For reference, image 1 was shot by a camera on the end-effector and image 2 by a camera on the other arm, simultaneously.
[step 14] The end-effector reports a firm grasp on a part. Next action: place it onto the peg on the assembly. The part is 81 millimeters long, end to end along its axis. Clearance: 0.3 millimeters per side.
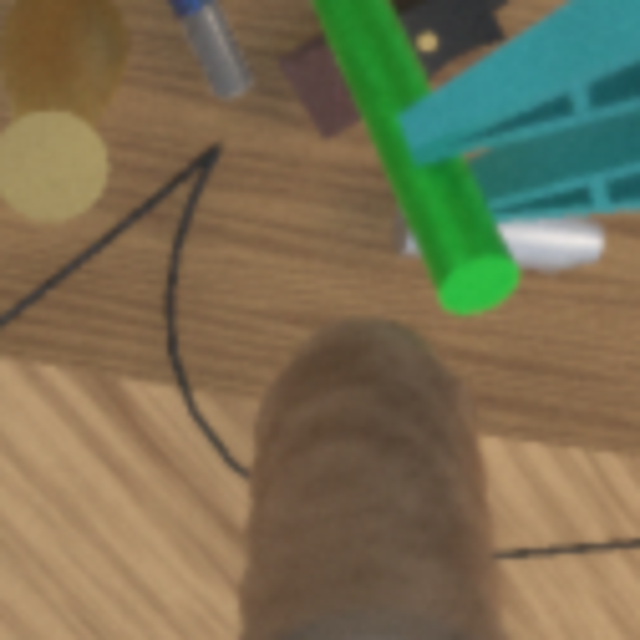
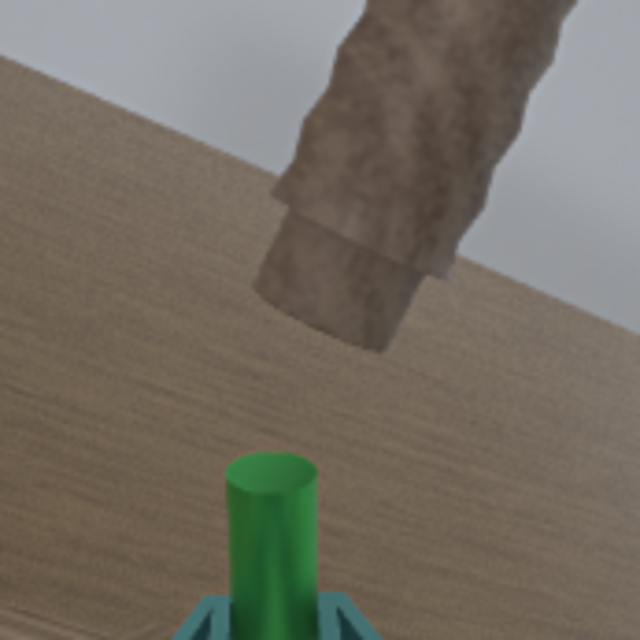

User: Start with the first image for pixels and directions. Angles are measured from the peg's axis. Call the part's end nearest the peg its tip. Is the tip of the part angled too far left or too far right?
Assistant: Too far right

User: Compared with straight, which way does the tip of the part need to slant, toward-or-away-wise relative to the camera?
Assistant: Toward the camera

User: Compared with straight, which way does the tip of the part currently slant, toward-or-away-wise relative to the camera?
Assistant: Away from the camera

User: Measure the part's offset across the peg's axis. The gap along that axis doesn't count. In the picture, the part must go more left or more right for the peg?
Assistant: More right

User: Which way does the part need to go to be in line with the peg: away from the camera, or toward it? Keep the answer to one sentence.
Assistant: It needs to go away from the camera.

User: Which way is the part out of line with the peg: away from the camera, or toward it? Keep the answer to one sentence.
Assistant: It is out of line toward the camera.

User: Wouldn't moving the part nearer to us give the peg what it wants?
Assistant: No
